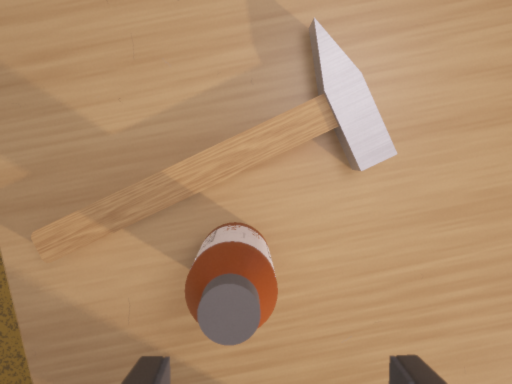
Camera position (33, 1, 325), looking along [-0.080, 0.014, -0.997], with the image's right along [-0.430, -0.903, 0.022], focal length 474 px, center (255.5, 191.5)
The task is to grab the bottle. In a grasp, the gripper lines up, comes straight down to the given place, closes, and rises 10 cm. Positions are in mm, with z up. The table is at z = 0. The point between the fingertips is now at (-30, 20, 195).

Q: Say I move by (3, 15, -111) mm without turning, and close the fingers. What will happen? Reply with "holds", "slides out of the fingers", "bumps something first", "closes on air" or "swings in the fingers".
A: holds
